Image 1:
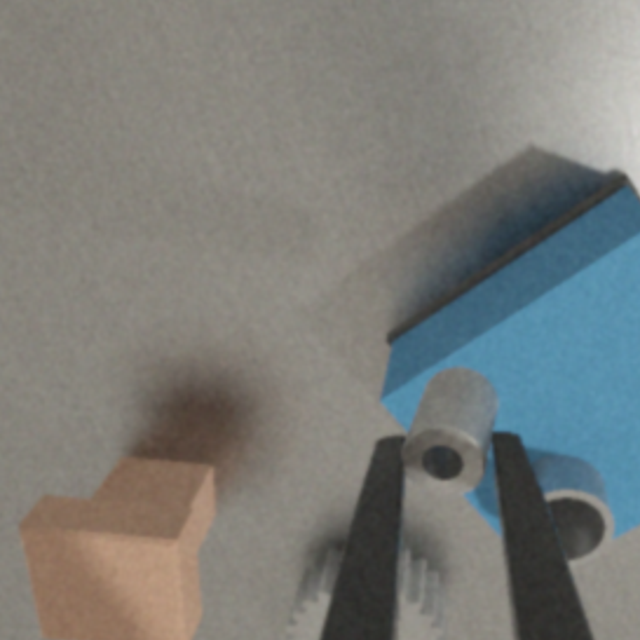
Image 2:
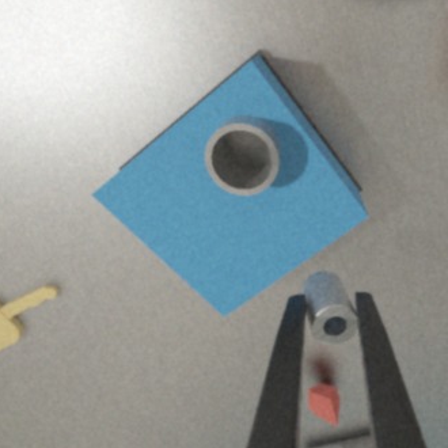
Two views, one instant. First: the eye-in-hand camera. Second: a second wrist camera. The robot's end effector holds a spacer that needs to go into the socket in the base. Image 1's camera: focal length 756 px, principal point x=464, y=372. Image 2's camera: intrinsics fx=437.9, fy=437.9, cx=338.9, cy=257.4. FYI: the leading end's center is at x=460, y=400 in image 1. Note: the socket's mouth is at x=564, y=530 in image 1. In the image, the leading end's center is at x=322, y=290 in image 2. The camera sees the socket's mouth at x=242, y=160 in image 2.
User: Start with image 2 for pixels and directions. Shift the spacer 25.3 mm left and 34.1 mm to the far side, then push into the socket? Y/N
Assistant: No. That move goes the wrong way. Tilt the spacer's tail end 7.3° left, pivoting on its leading end. Move the spacer 25.3 mm left and 34.1 mm to the near side. Then slide it straight in.
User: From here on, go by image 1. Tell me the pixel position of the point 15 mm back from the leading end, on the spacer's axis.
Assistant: x=446, y=449
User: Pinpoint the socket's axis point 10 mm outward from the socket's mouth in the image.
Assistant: x=570, y=563
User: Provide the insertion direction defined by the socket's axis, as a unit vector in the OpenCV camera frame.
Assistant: [0.01, -0.47, 0.88]
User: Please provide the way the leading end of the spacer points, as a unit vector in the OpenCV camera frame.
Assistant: [0.14, -0.47, 0.87]
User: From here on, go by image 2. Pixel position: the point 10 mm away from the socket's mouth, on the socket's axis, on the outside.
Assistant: x=238, y=171
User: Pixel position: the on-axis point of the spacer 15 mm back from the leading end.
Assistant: x=332, y=318
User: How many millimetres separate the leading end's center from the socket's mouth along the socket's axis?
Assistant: 10.8 mm
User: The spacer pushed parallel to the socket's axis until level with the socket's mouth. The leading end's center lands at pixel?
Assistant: x=320, y=272
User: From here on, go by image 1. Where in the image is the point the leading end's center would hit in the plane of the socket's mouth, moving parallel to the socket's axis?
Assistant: x=461, y=371
